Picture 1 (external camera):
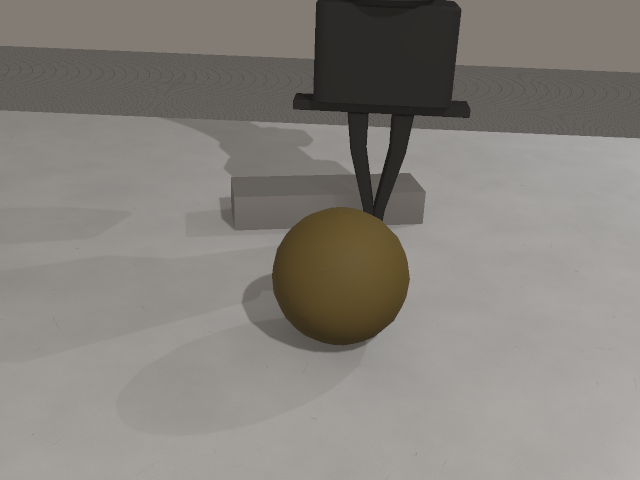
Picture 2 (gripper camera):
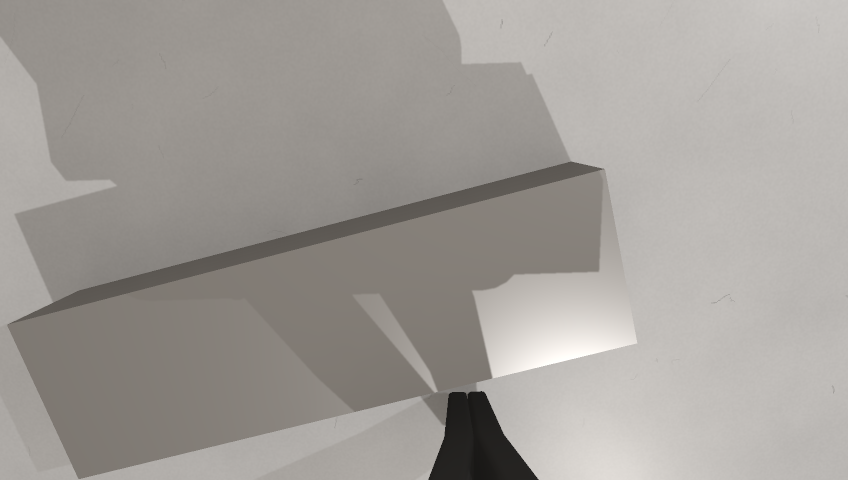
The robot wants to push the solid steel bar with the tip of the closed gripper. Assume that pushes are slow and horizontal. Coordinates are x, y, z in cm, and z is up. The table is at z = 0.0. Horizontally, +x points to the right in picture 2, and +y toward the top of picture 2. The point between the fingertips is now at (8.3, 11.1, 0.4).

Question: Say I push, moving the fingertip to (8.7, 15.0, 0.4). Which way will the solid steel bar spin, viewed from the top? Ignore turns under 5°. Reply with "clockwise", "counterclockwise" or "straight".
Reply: counterclockwise

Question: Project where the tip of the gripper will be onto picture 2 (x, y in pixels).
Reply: (485, 276)

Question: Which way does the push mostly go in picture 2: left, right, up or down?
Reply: up

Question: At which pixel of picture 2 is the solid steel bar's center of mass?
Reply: (333, 314)
